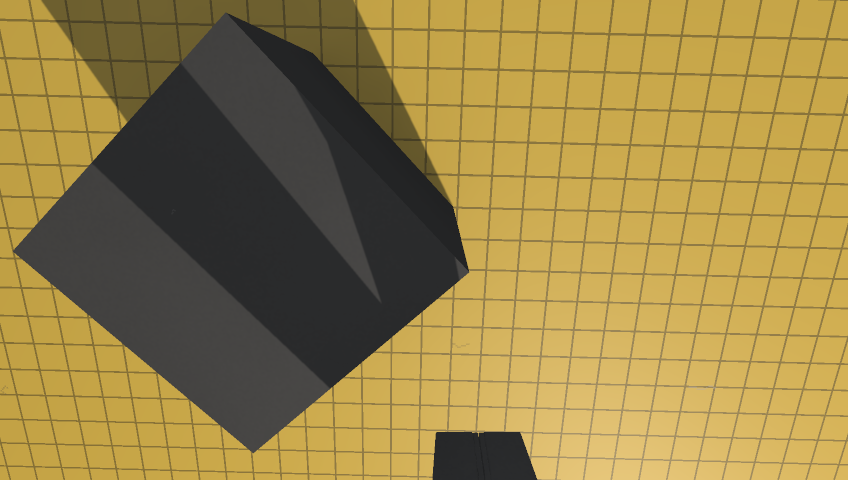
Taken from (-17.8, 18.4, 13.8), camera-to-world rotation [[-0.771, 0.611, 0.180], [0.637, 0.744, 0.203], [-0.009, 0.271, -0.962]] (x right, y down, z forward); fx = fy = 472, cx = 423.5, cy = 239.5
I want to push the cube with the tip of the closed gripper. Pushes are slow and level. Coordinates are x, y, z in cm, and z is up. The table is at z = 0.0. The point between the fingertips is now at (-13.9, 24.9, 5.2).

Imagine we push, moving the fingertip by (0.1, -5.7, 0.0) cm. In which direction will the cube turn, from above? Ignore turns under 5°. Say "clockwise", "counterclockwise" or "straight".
straight

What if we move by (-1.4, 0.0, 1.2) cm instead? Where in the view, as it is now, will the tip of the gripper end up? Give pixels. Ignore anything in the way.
(542, 470)

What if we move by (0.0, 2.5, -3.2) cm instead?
(519, 441)

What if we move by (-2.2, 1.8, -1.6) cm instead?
(583, 418)

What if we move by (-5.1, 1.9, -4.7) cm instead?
(631, 303)
